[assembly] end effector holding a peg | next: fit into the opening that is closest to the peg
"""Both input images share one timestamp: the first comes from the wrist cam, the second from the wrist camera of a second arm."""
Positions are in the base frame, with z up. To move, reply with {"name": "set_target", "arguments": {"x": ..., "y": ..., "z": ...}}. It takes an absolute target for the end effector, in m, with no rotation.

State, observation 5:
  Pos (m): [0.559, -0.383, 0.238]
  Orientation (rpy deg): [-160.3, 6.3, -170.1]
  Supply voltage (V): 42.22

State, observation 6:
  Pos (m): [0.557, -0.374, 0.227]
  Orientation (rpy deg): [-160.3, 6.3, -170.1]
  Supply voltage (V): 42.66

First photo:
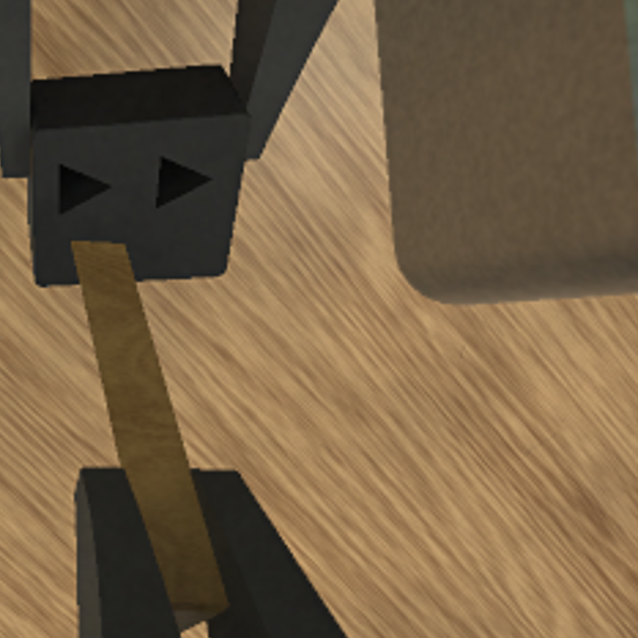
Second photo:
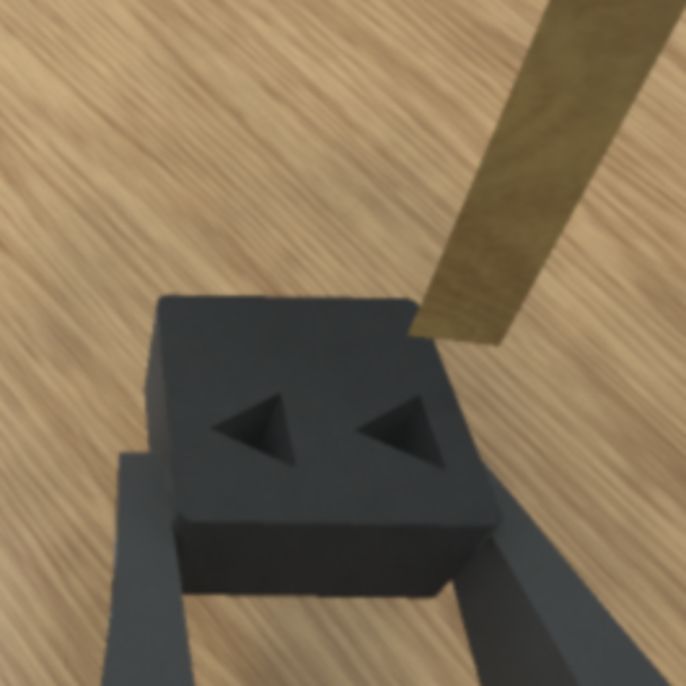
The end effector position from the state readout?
[0.557, -0.374, 0.227]
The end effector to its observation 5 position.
{"name": "set_target", "arguments": {"x": 0.559, "y": -0.383, "z": 0.238}}
